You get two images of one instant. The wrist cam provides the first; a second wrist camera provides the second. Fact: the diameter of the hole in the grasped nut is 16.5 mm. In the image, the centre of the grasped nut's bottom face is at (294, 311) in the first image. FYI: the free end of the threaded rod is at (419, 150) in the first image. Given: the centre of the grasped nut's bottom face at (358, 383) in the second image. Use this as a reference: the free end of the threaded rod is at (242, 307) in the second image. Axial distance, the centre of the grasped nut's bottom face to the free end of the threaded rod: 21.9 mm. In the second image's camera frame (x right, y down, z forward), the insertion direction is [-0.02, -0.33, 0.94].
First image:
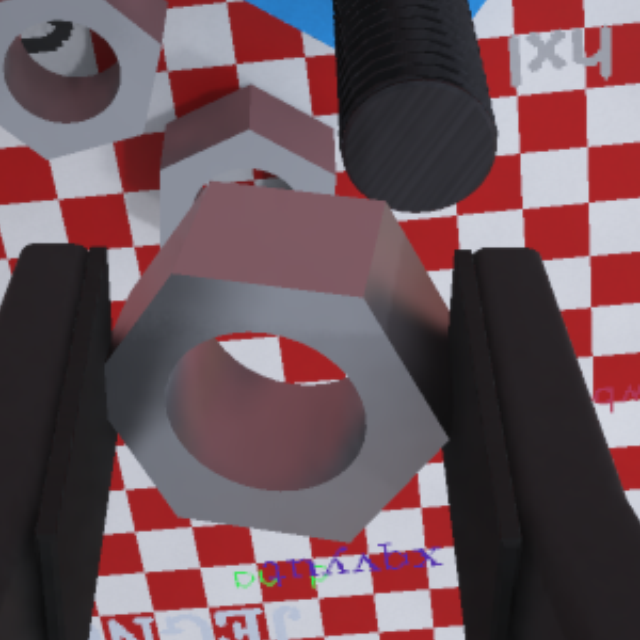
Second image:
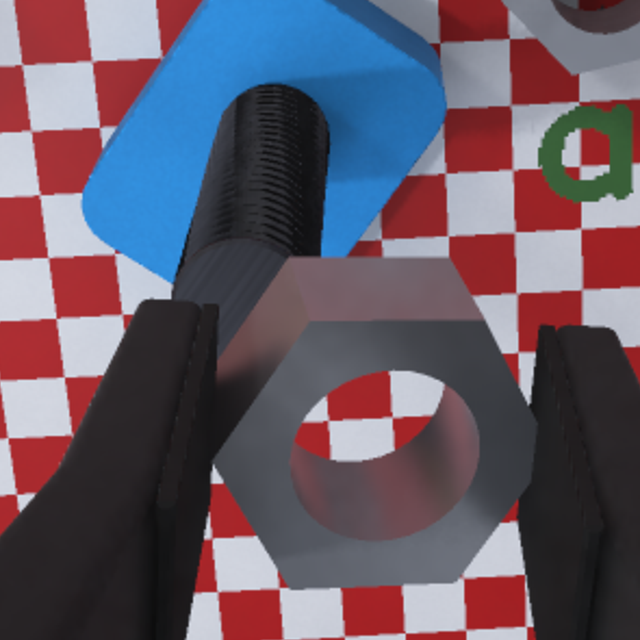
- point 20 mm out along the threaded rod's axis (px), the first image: (435, 270)
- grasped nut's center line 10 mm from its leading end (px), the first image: (273, 385)
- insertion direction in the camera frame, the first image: [0.00, -0.51, 0.86]
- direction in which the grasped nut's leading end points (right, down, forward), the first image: [0.18, -0.50, 0.84]
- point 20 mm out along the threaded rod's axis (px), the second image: (226, 395)
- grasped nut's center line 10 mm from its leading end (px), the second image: (378, 436)
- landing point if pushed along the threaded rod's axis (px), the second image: (360, 287)
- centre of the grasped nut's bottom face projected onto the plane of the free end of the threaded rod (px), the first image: (294, 176)

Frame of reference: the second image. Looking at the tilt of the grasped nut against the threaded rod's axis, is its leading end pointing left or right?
left

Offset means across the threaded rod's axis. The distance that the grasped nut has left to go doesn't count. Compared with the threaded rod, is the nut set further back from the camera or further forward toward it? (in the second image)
Further forward

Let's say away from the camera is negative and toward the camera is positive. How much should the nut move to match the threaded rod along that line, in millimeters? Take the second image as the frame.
-4 mm
